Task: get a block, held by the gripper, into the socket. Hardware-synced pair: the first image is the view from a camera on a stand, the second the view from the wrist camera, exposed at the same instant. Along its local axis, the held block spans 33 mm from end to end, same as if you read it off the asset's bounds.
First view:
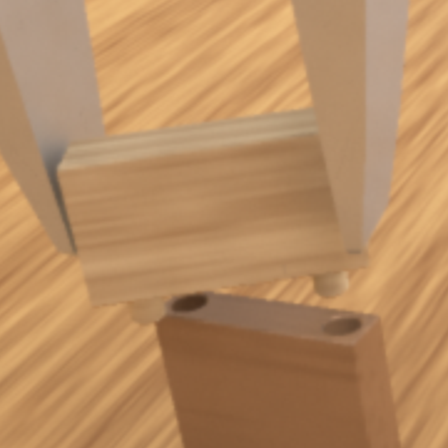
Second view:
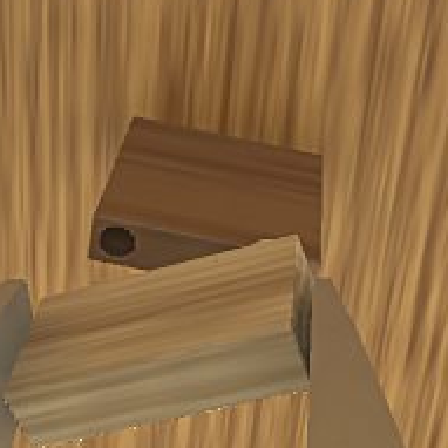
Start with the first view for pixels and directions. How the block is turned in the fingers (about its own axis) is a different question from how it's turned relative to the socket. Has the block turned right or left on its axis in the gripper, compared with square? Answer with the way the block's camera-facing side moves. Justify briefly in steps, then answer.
Across its leading end, its midline runs from (132, 320) to (348, 288)
Square in the fingers, that would run from (140, 304) to (344, 303)
So it's rolled about 16° right
=> Right

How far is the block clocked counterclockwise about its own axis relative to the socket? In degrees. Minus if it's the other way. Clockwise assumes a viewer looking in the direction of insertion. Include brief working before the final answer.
Across its leading end, its midline runs from (132, 320) to (348, 288)
Matched to the socket, that would run from (153, 291) to (334, 317)
So it's rolled about 30° counterclockwise
=> 30

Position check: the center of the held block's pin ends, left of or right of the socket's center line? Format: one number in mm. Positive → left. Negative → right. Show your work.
Leading end at (241, 304), socket at (263, 313)
Gap along the axis ≈ 2.4 mm
Pushed straight in, it lands at (243, 316)
Its miss has a component of 20.2 px left
Scale that way ≈ 5.73 px/mm
Offset = 20.2 / 5.73 = 3.5 mm
=> 3.5
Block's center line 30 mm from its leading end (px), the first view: (208, 149)
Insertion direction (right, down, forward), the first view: [0.11, 0.91, 0.40]
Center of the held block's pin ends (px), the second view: (183, 272)
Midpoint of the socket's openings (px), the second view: (203, 260)
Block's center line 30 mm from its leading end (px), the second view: (158, 380)
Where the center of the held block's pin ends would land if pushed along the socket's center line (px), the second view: (185, 265)
